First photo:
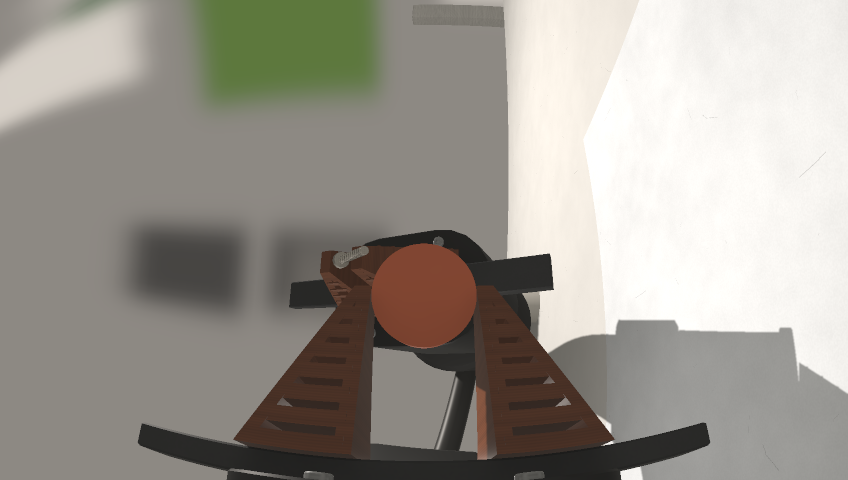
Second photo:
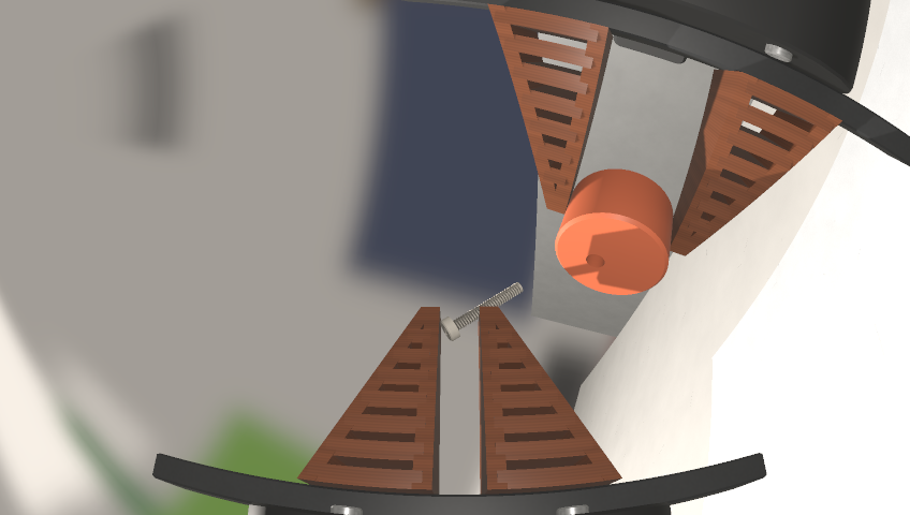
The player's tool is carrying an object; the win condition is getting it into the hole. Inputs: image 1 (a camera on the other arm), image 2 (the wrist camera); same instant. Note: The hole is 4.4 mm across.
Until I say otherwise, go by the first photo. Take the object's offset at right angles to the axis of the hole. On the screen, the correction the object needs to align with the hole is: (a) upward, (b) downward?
(b) downward
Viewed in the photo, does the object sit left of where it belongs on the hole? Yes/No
Yes
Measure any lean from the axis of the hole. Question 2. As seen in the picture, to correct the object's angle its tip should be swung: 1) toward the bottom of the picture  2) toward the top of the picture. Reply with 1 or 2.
2
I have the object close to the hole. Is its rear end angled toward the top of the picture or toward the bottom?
Top
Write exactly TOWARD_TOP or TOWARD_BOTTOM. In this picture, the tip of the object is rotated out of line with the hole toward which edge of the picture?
TOWARD_BOTTOM
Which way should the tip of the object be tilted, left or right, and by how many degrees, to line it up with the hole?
Left, 33 degrees
